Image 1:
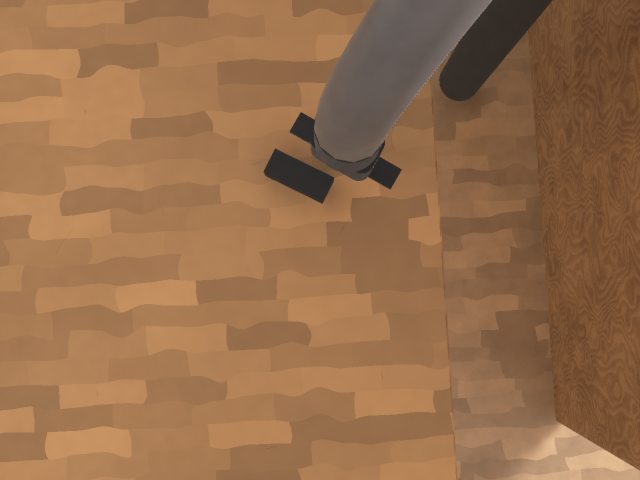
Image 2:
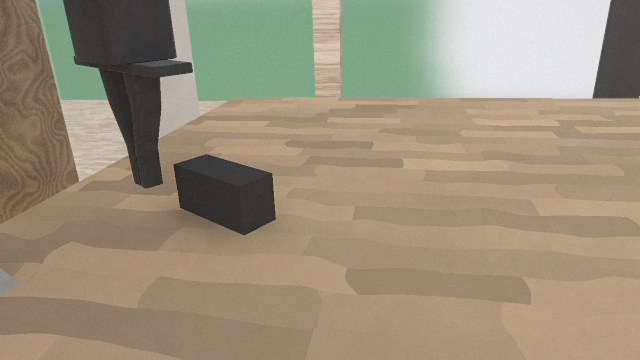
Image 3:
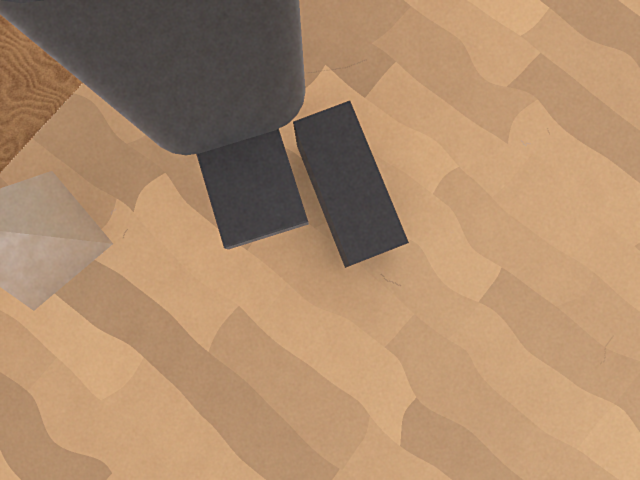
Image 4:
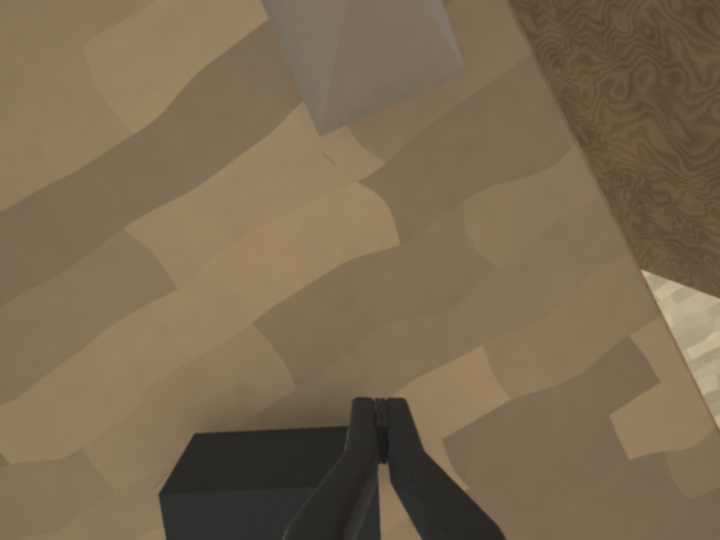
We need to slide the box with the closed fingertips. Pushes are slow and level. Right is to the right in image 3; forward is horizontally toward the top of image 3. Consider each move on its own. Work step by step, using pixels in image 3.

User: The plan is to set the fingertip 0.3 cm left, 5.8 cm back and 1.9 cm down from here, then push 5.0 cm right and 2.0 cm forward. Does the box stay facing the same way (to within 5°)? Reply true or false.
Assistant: Center of mass: (347, 189)
Path: (253, 259) to (347, 222)
Looking along the push, its line passes 1.5 cm right of the center of mass.
Pushing on the right turns it counterclockwise.
Answer: false

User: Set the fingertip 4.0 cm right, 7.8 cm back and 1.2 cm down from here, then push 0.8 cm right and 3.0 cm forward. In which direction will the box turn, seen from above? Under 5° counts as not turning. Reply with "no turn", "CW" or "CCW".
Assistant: Center of mass: (347, 189)
Path: (335, 298) to (350, 238)
Looking along the push, its line passes 0.8 cm right of the center of mass.
Pushing on the right turns it counterclockwise.
Answer: CCW
